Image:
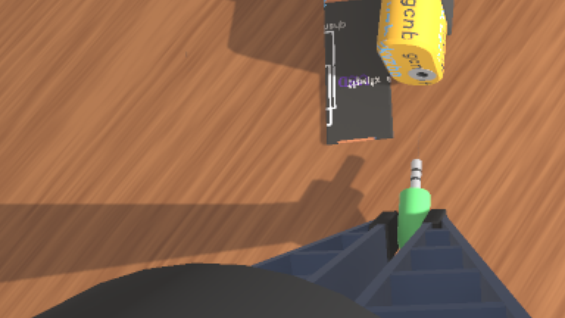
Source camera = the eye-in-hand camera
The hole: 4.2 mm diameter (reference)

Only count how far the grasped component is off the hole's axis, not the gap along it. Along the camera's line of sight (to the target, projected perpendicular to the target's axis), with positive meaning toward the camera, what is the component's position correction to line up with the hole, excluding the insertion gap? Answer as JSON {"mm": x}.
{"mm": 3}
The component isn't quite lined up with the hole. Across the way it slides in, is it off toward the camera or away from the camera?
away
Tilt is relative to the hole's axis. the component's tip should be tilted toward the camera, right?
yes
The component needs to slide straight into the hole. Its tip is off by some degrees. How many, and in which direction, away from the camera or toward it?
17 degrees, away from the camera.
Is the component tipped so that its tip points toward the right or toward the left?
Its tip points toward the left.
